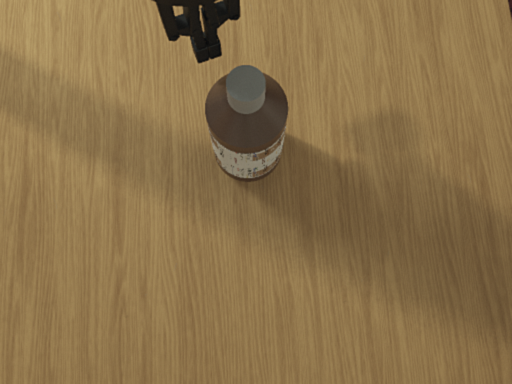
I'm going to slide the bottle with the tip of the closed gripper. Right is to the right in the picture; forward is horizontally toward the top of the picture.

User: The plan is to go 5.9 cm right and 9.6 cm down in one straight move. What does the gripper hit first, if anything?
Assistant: The bottle
